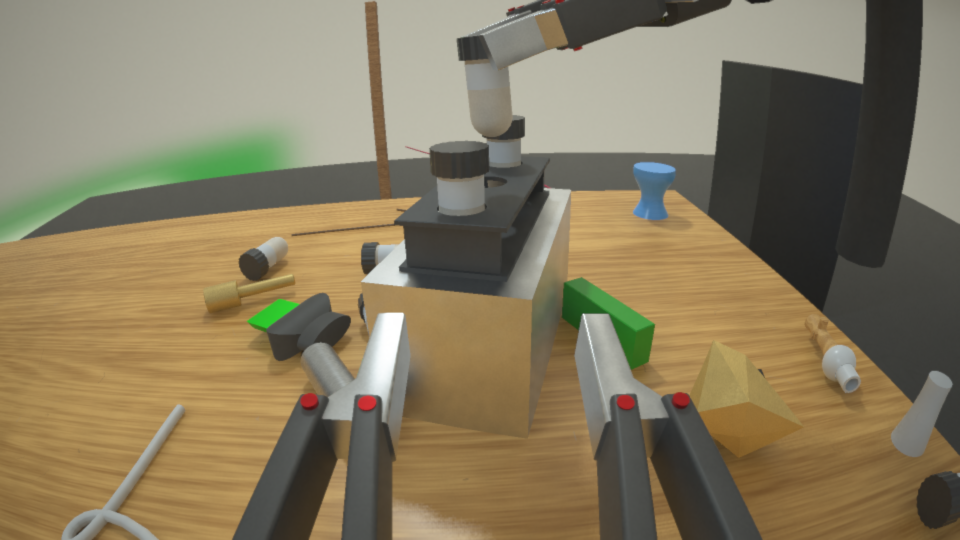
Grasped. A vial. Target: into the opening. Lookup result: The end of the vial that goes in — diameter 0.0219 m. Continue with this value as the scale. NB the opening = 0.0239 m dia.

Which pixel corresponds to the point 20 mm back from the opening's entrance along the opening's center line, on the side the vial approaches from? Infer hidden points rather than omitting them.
(485, 147)
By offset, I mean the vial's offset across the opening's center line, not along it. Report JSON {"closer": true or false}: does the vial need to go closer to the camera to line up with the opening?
{"closer": false}
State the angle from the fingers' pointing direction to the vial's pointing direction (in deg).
72°
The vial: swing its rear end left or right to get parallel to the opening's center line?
right
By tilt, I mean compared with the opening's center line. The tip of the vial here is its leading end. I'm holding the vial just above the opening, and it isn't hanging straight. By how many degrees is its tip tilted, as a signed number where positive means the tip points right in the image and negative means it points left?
4°
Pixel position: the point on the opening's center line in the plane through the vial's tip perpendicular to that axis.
(484, 133)
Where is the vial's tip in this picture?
(493, 136)
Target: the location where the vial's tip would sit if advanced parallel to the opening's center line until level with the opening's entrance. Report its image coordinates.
(494, 186)
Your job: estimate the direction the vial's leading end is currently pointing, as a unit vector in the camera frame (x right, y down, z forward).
[0.10, 0.89, 0.45]
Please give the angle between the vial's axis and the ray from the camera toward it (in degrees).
80°
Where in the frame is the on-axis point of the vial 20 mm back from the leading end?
(489, 98)
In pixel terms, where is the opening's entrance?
(486, 181)
